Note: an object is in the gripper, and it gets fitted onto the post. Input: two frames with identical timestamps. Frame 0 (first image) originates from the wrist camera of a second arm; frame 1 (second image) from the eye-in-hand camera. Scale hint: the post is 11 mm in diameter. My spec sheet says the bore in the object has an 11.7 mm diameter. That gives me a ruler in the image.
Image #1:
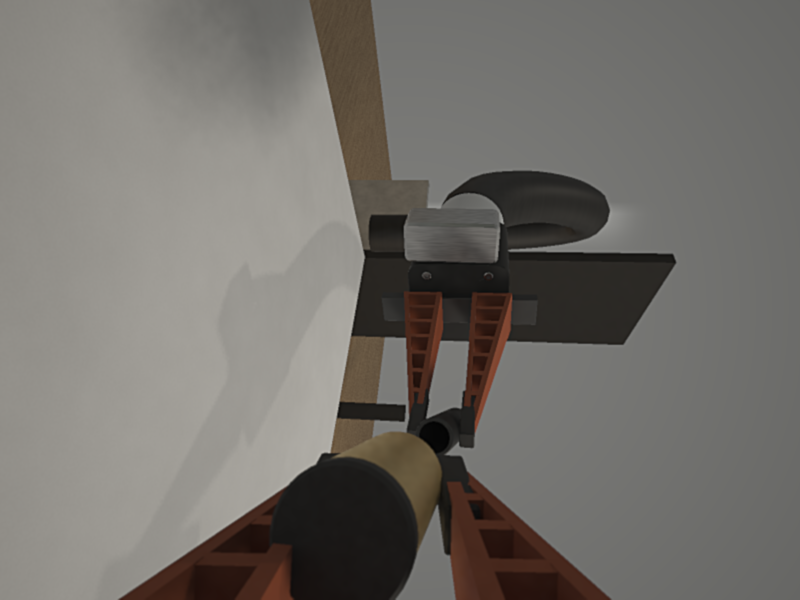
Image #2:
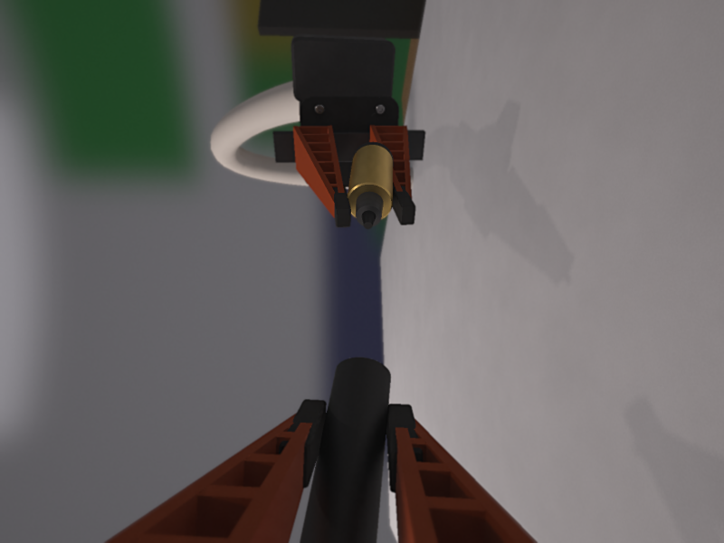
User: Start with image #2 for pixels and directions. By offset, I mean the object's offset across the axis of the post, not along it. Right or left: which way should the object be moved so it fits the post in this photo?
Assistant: left
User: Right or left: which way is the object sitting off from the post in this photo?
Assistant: right
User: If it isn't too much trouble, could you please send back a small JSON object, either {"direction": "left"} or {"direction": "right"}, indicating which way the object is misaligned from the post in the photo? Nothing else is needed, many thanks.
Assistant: {"direction": "right"}
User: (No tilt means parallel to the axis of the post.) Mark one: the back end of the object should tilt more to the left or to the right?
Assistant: right
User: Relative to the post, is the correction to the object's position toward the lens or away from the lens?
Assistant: Toward the lens
